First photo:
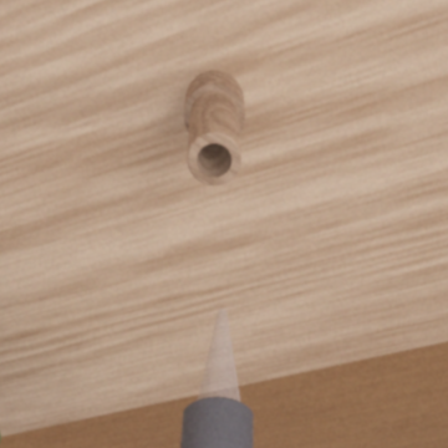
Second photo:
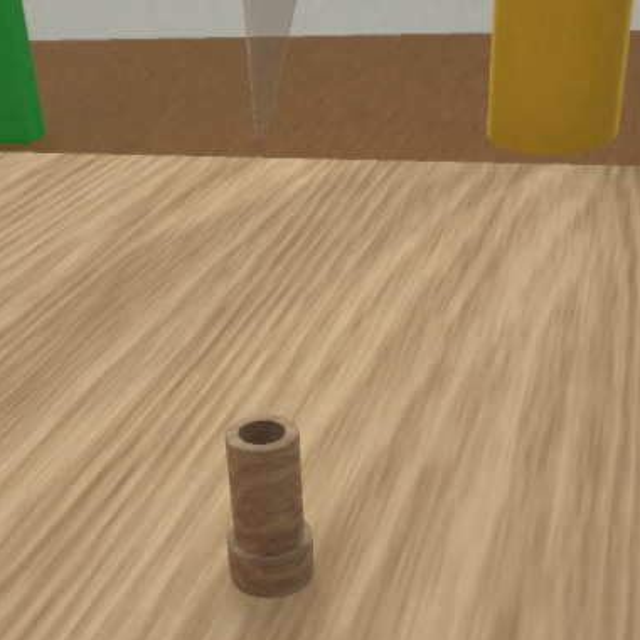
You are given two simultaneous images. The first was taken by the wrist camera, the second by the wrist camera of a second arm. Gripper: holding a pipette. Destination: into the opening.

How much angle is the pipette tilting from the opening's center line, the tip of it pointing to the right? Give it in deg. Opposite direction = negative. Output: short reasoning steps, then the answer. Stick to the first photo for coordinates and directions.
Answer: Tip at [222, 311]
30 mm back along its center line: [218, 418]
If it were straight, that would be at [223, 404]
The difference has a component of 5.2 px to the left
At about 4.55 px/mm, that's 5.2 / 4.55 = 1.1 mm
Its rear end leans asin(1.1 / 30) = 2° that way, so its tip points to the right
Answer: 2
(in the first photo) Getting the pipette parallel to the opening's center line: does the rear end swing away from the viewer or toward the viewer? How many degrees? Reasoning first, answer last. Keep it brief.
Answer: If it were straight, the pipette would be seen about 41° from end-on
It's seen about 52° from end-on
Its rear end leans 52 - 41 = 11° away from the viewer, so its tip points toward the viewer
Answer: toward, 11°
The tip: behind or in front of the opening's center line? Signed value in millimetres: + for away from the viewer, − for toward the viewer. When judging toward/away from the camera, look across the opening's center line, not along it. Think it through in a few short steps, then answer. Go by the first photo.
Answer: The first photo: tip at [222, 311], opening at [214, 160]
The second photo: tip at [260, 136], opening at [261, 432]
Let g be the gap along the axis, d the offset away from the first photo's camera, and s the offset to the right in the first photo
s ≈ 2.1 mm
In the first photo it looks 33.8 mm out along the axis: 0.46 g + 0.89 d - 0.01 s = 33.8
In the second photo it looks 57.0 mm out along the axis: 0.86 g - 0.31 d + 0.4 s = 57.0
Solving: g = 66.6 mm, d = 3.6 mm
Answer: 3.6
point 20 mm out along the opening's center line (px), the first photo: [214, 195]
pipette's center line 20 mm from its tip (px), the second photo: [267, 29]
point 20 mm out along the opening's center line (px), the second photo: [256, 353]
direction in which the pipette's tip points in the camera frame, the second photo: [-0.05, 0.75, 0.66]
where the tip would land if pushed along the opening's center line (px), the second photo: [279, 431]
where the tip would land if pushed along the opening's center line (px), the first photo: [220, 171]
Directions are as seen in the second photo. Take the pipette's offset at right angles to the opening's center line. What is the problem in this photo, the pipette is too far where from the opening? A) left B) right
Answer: B
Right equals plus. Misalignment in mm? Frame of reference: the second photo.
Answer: 4.0 mm
